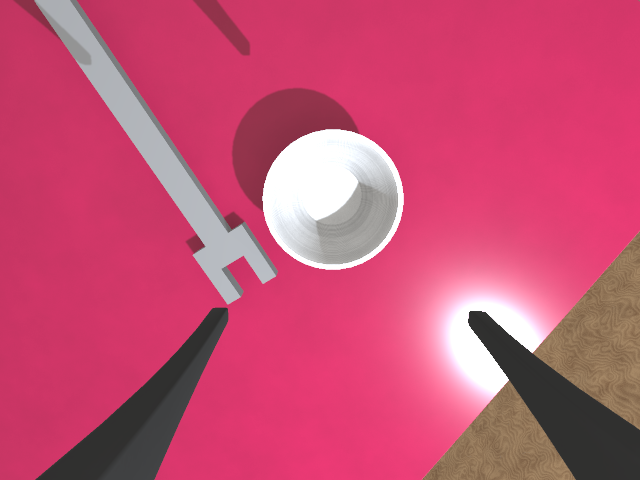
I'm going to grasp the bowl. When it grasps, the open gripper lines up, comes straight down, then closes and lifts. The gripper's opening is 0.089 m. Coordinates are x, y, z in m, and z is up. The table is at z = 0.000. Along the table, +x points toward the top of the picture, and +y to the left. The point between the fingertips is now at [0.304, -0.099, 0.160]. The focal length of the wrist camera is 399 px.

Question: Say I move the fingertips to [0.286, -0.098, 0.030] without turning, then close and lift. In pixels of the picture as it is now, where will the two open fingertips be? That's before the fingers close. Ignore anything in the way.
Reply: [271, 261] and [399, 262]

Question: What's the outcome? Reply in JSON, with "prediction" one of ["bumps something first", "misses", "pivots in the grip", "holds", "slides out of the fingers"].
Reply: {"prediction": "slides out of the fingers"}

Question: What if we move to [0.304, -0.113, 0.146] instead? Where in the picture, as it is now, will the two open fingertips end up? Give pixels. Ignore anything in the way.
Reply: [269, 301] and [490, 303]

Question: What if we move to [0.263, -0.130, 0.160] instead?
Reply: [310, 412] and [536, 415]

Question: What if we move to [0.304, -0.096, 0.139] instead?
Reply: [232, 293] and [444, 296]

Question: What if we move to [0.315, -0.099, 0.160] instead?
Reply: [226, 288] and [471, 291]

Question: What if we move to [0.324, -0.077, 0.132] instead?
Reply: [189, 245] and [397, 247]

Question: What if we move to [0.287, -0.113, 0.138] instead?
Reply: [274, 330] and [479, 333]

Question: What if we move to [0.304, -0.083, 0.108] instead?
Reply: [219, 271] and [397, 273]

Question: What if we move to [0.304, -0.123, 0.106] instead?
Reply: [300, 270] and [478, 272]
